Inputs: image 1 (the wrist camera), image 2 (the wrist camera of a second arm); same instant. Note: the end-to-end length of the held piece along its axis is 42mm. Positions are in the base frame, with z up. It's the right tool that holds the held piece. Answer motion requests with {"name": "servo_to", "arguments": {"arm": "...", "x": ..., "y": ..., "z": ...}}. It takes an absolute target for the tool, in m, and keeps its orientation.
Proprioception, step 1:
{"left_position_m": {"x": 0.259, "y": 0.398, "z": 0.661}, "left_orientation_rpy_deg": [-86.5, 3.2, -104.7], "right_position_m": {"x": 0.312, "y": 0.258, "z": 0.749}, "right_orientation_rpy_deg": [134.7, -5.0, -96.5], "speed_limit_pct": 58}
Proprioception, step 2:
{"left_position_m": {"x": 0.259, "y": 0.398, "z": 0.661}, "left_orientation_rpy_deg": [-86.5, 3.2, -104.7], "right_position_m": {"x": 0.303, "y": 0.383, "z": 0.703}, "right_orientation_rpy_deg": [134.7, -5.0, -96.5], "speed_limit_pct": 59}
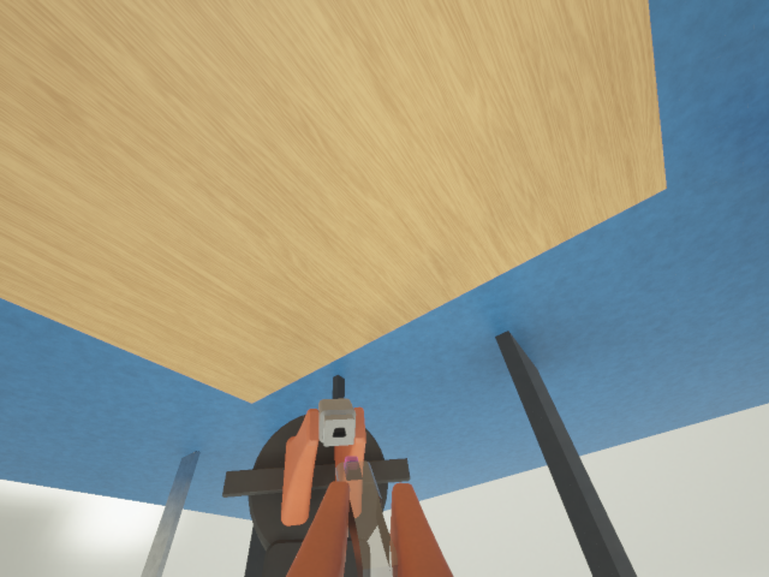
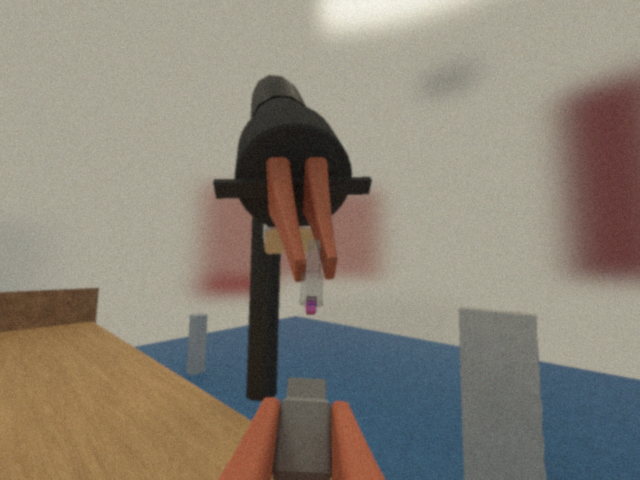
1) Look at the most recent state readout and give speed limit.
59%
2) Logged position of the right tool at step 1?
{"x": 0.312, "y": 0.258, "z": 0.749}
